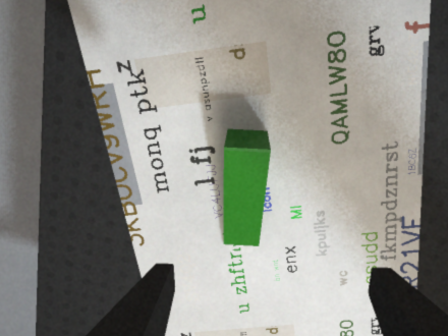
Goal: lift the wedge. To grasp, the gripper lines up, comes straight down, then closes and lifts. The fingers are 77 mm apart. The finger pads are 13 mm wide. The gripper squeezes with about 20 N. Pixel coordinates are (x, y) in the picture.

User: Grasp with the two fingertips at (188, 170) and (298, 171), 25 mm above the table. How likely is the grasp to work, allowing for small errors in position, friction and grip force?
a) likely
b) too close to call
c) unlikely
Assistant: a
